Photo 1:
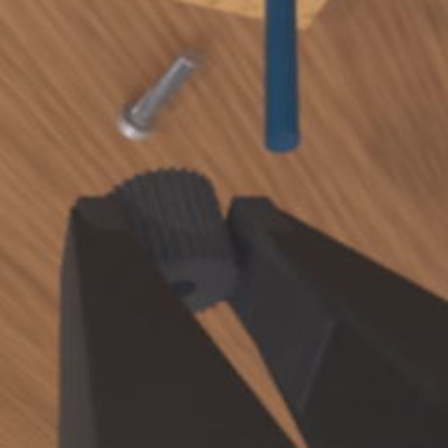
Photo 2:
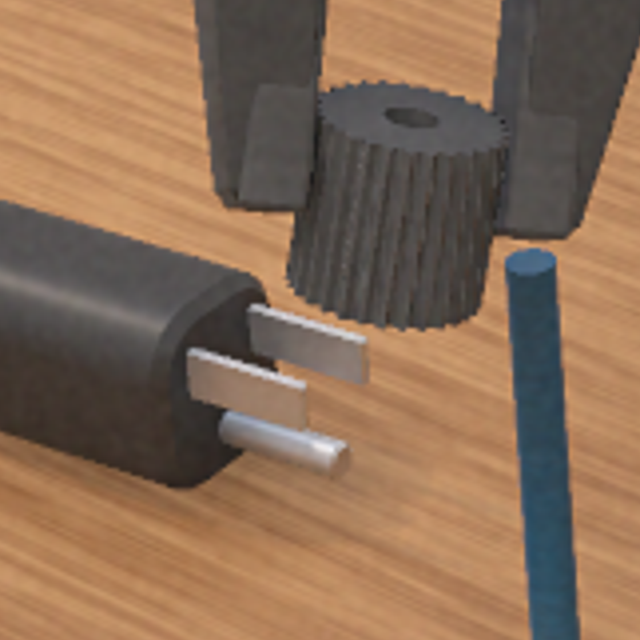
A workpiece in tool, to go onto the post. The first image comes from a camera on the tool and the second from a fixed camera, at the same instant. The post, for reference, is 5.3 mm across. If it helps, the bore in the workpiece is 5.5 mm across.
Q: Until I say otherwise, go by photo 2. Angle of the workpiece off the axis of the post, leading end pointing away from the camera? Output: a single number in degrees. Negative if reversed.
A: -6
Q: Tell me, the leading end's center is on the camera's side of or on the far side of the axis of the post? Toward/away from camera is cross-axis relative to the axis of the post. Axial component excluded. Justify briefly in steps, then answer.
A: Photo 2: leading end at (383, 290), post at (530, 261)
Photo 1: leading end at (156, 202), post at (281, 143)
Let g be the gap along the axis, d the offset away from photo 2's camera, and s the offset to the right in photo 2
s ≈ -14.8 mm
In photo 2 it looks -1.9 mm out along the axis: 0.88 g + 0.48 d + 0.01 s = -1.9
In photo 1 it looks 9.1 mm out along the axis: 0.78 g - 0.56 d + 0.27 s = 9.1
Solving: g = 6.1 mm, d = -14.9 mm
So: camera's side
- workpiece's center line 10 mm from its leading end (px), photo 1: (168, 249)
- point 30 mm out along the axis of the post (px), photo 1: (283, 304)
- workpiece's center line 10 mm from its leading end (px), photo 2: (399, 195)
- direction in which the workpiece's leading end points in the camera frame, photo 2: [-0.16, 0.94, 0.31]
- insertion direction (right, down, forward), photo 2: [0.06, 0.90, 0.43]
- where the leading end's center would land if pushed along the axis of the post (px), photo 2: (388, 345)
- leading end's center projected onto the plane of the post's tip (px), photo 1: (158, 174)
